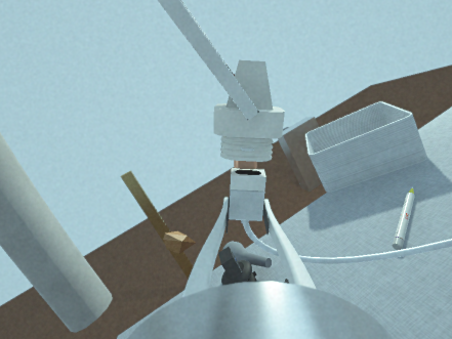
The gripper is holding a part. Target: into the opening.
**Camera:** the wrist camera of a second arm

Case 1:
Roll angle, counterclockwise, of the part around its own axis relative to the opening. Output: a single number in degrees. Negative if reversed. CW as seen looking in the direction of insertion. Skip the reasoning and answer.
0
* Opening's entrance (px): [248, 172]

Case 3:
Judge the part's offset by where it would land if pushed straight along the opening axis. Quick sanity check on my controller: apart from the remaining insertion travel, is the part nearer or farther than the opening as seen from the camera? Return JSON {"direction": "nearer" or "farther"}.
{"direction": "farther"}

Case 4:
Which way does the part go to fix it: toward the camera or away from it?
Toward the camera, 4 mm.
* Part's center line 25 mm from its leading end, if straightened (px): [247, 135]
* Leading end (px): [245, 167]
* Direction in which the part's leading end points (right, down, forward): [-0.05, 0.95, 0.30]
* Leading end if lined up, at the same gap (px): [248, 169]
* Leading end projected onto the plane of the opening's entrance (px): [245, 170]
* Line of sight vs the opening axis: 69°
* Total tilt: 0°
